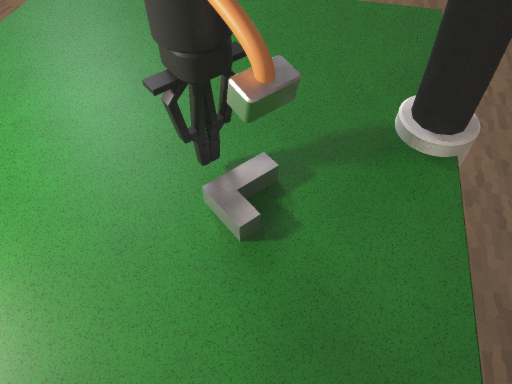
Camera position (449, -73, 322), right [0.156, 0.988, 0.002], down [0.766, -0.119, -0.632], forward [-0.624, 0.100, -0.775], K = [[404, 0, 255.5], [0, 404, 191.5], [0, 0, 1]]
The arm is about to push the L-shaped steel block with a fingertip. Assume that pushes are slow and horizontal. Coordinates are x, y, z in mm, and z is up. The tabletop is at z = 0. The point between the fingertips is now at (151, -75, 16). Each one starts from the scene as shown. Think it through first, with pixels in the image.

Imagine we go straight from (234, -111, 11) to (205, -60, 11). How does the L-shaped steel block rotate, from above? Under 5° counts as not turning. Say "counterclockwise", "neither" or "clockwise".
Center of mass: (240, 193)
Path: (177, 231) to (229, 200)
The line of the push goes through the center of mass.
That leaves almost no lever to turn it.
Answer: neither

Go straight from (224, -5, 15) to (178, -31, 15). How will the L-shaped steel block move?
Center of mass: (240, 193)
Path: (289, 206) to (254, 173)
Looking along the push, its line passes 25 mm right of the center of mass.
Pushing on the right turns it counterclockwise.
Answer: It slides, and turns counterclockwise by about 25° (seen from above).

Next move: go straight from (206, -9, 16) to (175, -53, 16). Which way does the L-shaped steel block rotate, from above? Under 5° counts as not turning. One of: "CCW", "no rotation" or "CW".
Center of mass: (240, 193)
Path: (280, 191) to (232, 173)
Looking along the push, its line passes 16 mm right of the center of mass.
Pushing on the right turns it counterclockwise.
Answer: CCW

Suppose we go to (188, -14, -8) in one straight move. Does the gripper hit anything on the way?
Path of the gripper's tip: (209, 158) to (271, 193)
Height above the table: 16 mm to -8 mm
After 33 mm, a finger hits the L-shaped steel block at (233, 180).
Answer: Yes

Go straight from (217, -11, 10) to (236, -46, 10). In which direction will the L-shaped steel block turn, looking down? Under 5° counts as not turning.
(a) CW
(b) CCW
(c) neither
Center of mass: (240, 193)
Path: (281, 204) to (248, 225)
Looking along the push, its line passes 34 mm left of the center of mass.
Pushing on the left turns it clockwise.
Answer: a

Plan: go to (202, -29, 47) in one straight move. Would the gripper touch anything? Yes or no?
Path of the gripper's tip: (209, 158) to (260, 169)
Height above the table: 16 mm to 47 mm
Nothing is in the way.
Answer: No

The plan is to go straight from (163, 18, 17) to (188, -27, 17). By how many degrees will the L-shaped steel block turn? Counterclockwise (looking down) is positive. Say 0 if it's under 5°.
Center of mass: (240, 193)
Path: (298, 156) to (259, 179)
The line of the push goes through the center of mass.
That leaves almost no lever to turn it.
Answer: 0

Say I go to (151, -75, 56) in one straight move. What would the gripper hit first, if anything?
Path of the gripper's tip: (209, 158) to (205, 130)
Height above the table: 16 mm to 56 mm
Nothing is in the way.
Answer: Nothing
